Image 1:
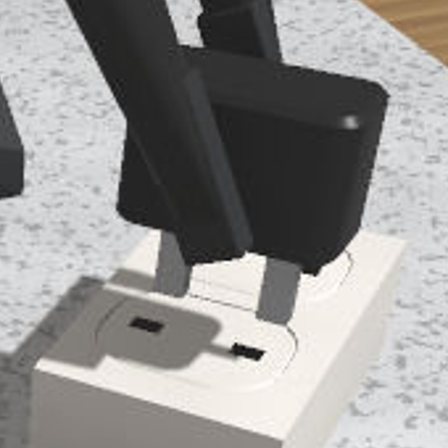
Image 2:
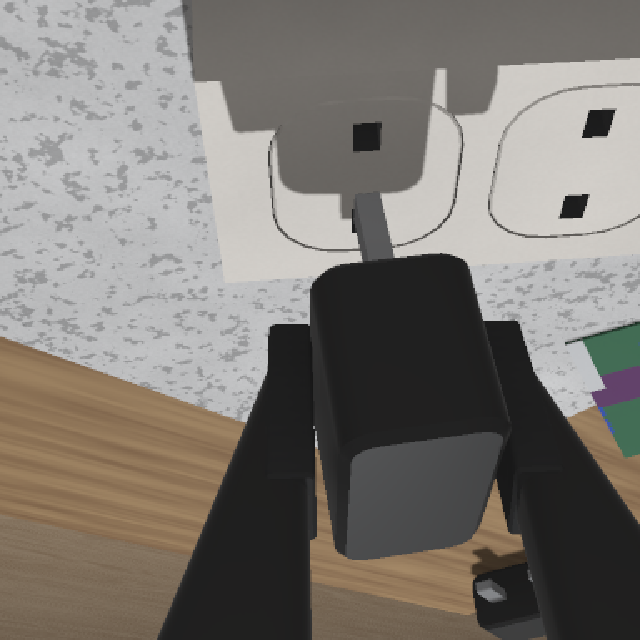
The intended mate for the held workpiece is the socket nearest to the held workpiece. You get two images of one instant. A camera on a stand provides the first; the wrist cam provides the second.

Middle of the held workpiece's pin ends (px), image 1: (221, 306)
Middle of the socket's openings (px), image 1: (195, 338)
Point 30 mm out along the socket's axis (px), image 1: (214, 209)
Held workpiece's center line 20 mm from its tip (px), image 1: (236, 215)
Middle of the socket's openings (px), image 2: (365, 181)
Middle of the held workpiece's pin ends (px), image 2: (363, 244)
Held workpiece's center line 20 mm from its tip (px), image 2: (384, 344)
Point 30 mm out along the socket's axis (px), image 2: (384, 331)
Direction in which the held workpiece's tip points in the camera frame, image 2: [-0.17, -0.84, 0.51]
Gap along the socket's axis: 9.9 mm
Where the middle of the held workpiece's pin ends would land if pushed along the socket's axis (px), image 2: (357, 198)
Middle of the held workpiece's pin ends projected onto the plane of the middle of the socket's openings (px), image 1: (214, 346)
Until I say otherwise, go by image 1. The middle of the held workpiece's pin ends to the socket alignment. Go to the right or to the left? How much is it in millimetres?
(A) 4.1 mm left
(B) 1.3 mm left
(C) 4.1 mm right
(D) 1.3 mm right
A
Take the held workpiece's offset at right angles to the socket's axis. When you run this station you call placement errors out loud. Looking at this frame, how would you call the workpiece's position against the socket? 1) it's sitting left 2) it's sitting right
2
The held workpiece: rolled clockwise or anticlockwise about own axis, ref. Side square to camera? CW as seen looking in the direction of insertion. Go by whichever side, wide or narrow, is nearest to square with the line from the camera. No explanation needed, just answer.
Clockwise
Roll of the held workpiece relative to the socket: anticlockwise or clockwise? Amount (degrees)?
1° clockwise
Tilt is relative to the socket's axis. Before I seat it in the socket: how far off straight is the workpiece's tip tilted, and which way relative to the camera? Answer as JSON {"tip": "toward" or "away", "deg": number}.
{"tip": "toward", "deg": 4}
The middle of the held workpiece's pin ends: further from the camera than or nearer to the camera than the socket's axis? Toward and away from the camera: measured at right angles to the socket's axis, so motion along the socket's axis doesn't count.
Nearer
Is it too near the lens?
Yes
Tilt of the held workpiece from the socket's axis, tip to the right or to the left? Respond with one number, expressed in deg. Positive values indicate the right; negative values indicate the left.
-1
